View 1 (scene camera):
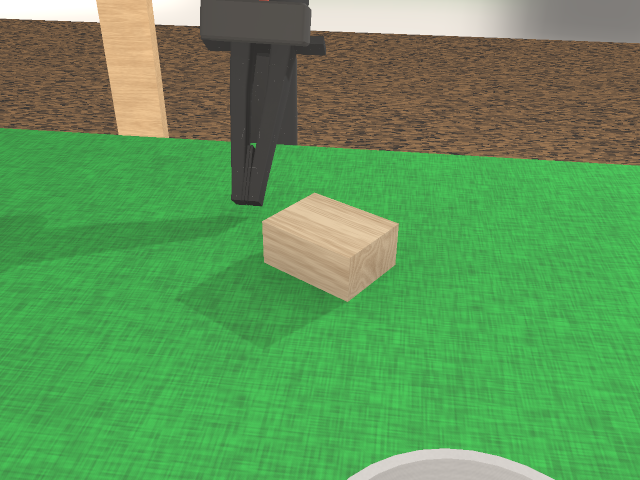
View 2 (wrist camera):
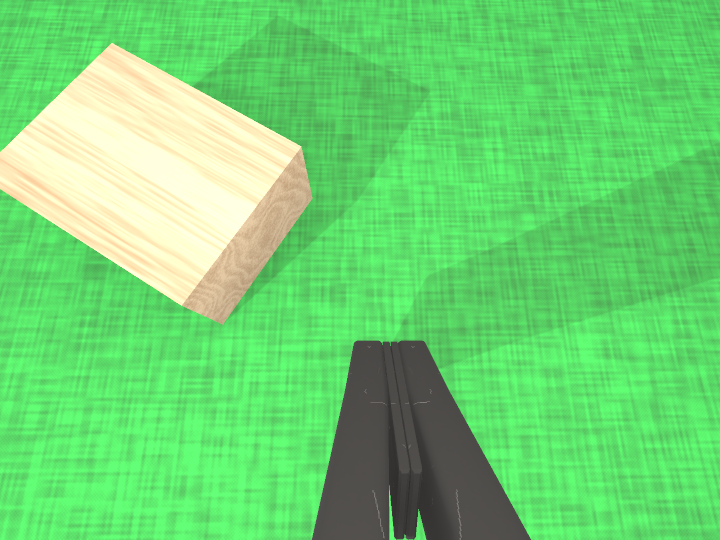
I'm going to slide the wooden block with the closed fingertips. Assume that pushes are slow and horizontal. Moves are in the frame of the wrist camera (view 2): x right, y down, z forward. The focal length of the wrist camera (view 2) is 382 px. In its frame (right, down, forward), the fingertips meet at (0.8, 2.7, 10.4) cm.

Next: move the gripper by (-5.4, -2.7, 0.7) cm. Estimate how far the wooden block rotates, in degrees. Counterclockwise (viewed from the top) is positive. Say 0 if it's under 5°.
-16

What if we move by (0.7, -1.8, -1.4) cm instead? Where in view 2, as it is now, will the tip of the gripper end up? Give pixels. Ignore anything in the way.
(421, 309)
